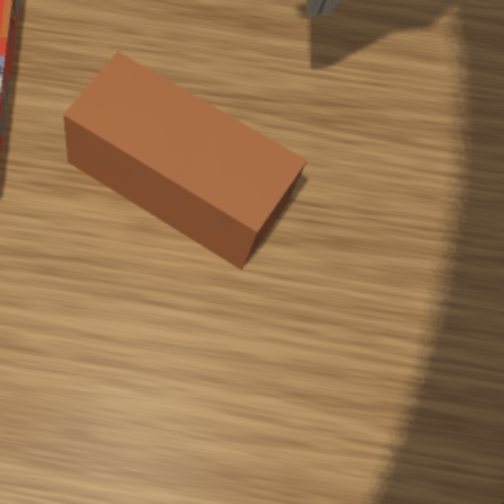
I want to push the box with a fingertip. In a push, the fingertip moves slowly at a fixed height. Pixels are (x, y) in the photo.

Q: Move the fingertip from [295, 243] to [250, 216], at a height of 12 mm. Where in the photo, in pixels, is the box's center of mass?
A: [179, 161]

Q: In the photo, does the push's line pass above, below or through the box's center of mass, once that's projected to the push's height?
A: Through it

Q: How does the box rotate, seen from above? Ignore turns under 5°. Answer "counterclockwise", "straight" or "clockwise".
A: straight
